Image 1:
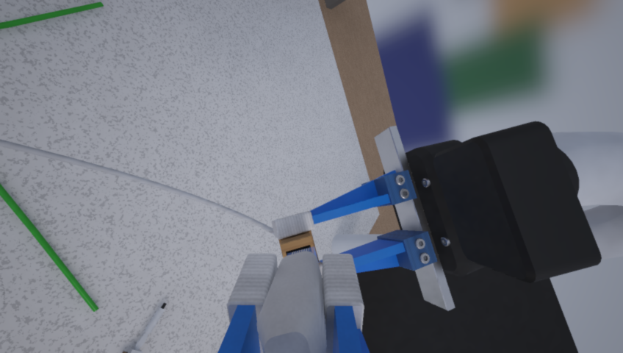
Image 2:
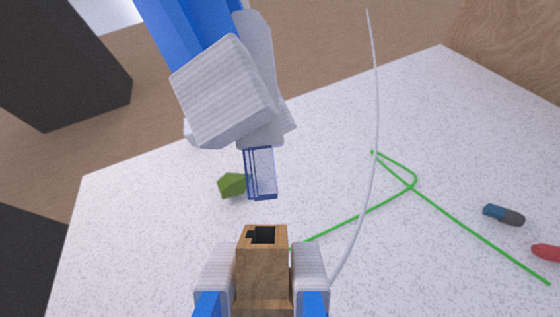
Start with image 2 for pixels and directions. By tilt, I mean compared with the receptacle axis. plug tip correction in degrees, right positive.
-6
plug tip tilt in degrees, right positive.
6
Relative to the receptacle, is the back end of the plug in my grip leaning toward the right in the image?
No
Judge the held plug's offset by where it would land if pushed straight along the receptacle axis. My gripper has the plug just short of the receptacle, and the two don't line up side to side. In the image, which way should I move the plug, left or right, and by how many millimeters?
Left, 1.1 mm
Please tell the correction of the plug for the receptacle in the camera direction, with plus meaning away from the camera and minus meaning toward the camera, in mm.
+1.3 mm
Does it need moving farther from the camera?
Yes.
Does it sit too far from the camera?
No.
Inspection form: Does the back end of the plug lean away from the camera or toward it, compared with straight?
The back end leans 8° away from the camera.
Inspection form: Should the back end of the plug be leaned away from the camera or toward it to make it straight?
The back end should be leaned 8° toward the camera.
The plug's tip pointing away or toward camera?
toward
